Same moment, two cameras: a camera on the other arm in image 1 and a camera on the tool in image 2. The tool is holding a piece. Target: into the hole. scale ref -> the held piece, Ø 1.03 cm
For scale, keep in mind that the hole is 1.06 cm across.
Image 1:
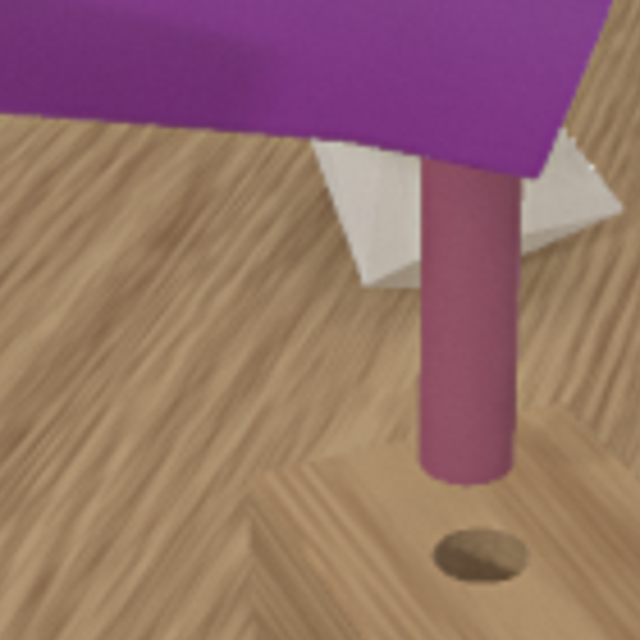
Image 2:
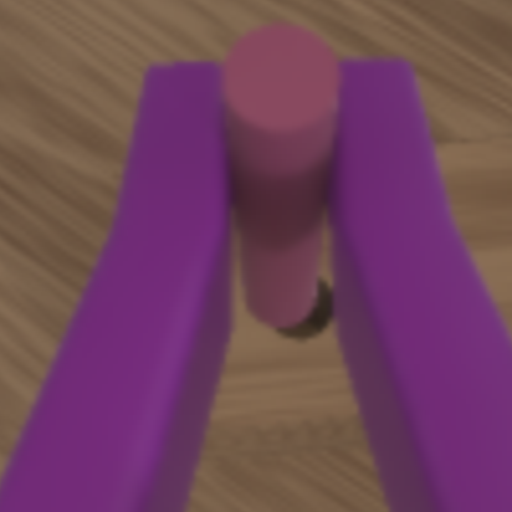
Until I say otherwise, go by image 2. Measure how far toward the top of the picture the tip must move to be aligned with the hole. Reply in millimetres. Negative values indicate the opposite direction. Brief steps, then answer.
Tip at (279, 292), hole at (299, 305)
Gap along the axis ≈ 10.8 mm
Pushed straight in, it lands at (279, 310)
Its miss has a component of 5.2 px toward the bottom of the picture
Scale that way ≈ 6.51 px/mm
Offset = 5.2 / 6.51 = 0.8 mm
Answer: 0.8
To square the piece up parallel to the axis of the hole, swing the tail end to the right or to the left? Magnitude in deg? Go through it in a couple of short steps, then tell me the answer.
Tip at (279, 292)
50 mm back along its center line: (280, 168)
If it were straight, that would be at (280, 168)
The difference has a component of 0.0 px to the left
At about 9.64 px/mm, that's 0.0 / 9.64 = 0.0 mm
Its tail end leans asin(0.0 / 50) = 0° that way
Answer: 0°
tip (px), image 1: (466, 459)
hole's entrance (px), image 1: (481, 555)
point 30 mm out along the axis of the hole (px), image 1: (487, 315)
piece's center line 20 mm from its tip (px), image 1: (469, 296)
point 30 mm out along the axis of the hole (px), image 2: (303, 246)
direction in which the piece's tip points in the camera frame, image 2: [0.02, 0.48, 0.87]
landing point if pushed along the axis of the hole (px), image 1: (464, 542)
